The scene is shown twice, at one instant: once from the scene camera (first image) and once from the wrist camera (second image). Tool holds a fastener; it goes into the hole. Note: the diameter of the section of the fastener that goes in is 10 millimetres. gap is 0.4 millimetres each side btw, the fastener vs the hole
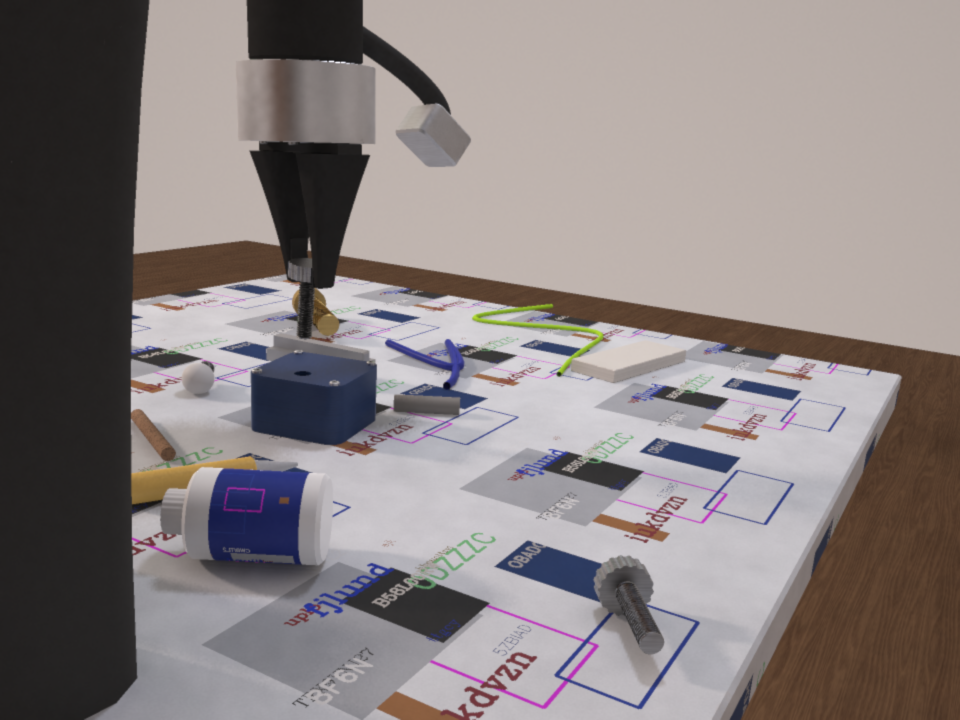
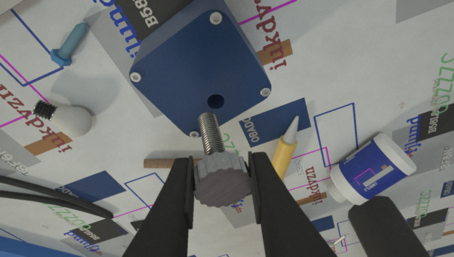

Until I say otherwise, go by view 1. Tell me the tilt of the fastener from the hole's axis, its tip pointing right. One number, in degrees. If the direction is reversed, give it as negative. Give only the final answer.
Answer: -3.1
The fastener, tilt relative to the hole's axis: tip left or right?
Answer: Left
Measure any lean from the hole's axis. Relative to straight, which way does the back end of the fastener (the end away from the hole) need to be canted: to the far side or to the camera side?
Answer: Far side
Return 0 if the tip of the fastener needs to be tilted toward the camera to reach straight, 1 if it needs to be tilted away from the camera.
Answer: 0
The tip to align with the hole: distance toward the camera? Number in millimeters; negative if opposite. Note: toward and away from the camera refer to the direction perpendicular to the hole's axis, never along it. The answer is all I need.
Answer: 7
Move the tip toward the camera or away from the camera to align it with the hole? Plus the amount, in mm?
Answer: Toward, 7 mm
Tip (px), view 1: (304, 336)
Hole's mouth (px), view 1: (302, 373)
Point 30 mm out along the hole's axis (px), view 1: (302, 327)
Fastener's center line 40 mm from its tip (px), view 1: (307, 275)
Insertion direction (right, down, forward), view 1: [-0.06, 0.96, 0.27]
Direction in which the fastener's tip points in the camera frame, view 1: [-0.13, 0.93, 0.34]
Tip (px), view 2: (207, 118)
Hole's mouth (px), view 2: (215, 101)
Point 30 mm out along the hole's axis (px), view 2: (219, 133)
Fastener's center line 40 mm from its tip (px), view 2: (220, 173)
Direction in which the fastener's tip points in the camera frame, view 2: [-0.19, -0.61, 0.77]
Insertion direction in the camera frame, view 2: [-0.09, -0.63, 0.77]
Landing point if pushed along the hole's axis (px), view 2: (205, 96)
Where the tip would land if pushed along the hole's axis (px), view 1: (303, 370)
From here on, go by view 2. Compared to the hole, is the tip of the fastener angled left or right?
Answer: Left.
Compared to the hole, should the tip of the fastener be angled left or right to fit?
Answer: Right.
